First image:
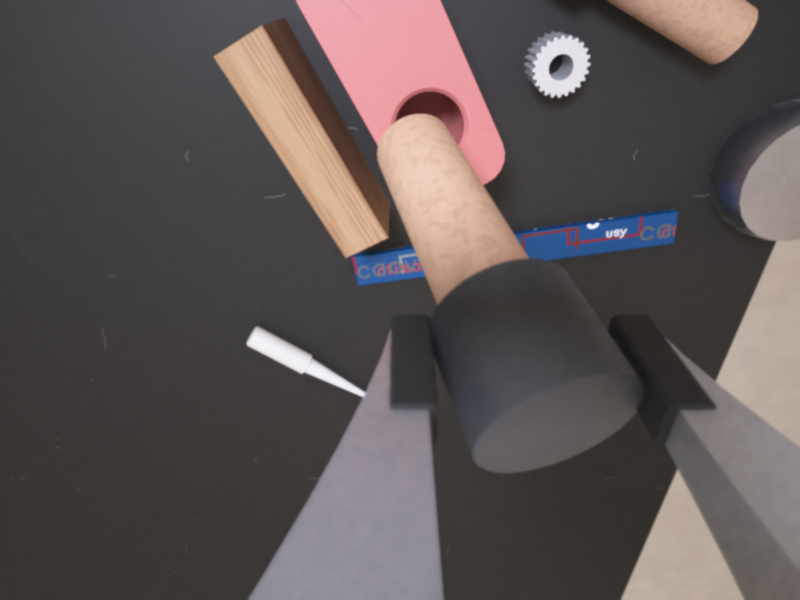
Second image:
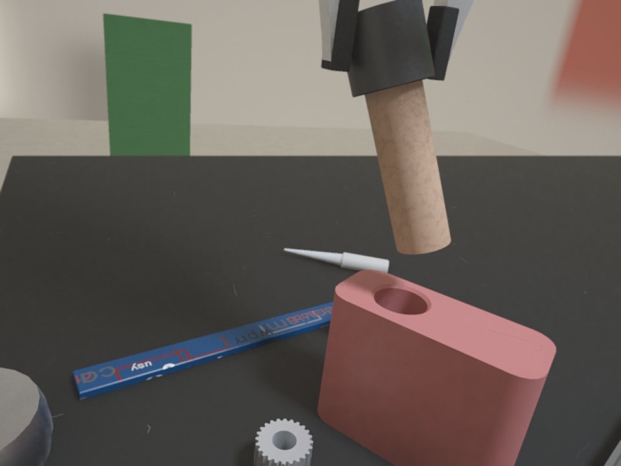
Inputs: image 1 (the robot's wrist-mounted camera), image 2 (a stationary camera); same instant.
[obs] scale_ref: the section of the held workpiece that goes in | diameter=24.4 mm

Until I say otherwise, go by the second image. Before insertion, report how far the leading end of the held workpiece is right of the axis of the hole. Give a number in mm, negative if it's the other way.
4.8
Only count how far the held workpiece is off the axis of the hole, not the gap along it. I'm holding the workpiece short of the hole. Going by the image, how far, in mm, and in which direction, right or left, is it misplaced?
4.8 mm, right
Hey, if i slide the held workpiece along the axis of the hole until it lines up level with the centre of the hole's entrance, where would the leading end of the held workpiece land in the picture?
(411, 297)
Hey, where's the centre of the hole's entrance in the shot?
(401, 298)
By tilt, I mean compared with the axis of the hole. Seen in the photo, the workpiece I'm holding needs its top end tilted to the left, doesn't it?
No
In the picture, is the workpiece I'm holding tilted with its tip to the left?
No
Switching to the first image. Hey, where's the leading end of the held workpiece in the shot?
(414, 150)
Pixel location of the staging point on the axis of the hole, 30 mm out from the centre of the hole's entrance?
(434, 153)
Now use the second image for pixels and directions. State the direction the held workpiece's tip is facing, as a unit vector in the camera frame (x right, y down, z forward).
[0.24, 0.94, 0.25]
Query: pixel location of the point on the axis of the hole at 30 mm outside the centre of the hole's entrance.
(413, 240)
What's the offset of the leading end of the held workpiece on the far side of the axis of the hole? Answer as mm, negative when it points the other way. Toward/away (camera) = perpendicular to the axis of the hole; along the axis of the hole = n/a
3.9
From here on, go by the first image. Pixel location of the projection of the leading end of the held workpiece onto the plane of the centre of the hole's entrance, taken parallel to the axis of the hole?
(412, 128)
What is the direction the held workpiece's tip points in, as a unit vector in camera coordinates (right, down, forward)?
[-0.26, -0.72, 0.65]
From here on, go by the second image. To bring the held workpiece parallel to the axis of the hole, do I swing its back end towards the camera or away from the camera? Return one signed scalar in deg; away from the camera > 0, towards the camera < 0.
-1
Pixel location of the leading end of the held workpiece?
(423, 244)
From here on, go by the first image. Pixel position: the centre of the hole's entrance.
(429, 129)
